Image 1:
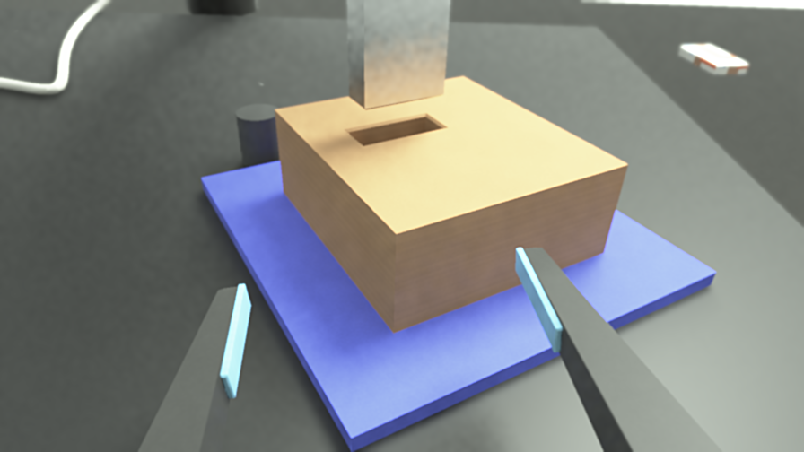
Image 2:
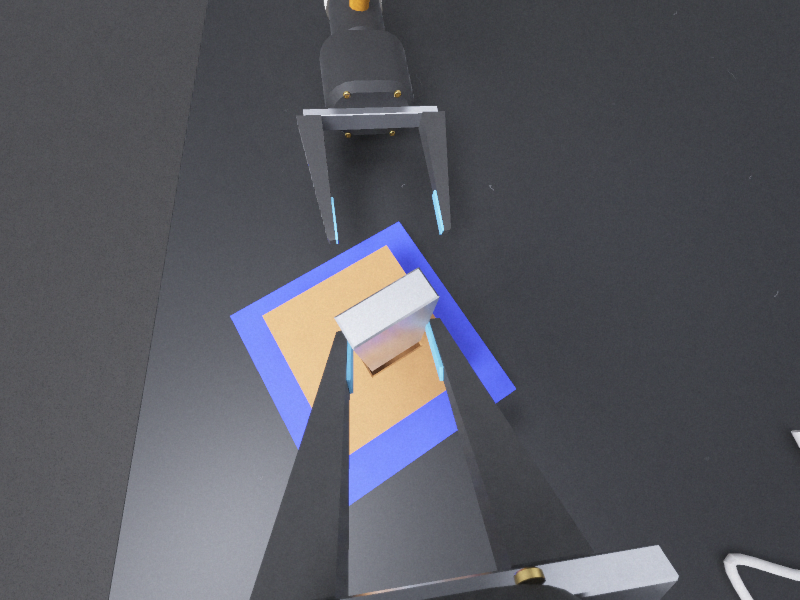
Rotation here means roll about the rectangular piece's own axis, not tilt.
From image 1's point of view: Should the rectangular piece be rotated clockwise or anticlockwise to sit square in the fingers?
clockwise
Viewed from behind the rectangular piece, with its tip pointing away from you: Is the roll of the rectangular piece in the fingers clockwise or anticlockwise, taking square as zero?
anticlockwise
